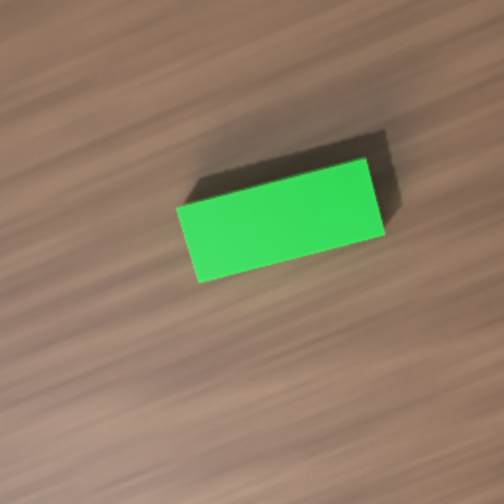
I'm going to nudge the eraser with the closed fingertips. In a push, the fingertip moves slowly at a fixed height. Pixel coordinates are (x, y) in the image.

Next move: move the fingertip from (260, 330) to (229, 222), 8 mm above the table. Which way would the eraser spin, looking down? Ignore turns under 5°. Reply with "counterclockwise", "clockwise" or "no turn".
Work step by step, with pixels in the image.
In the image, it goes mostly up.
The center of mass is at (282, 219).
The push's line passes left of the center of mass.
Pushing up, left of the center of mass, turns it clockwise.
Answer: clockwise
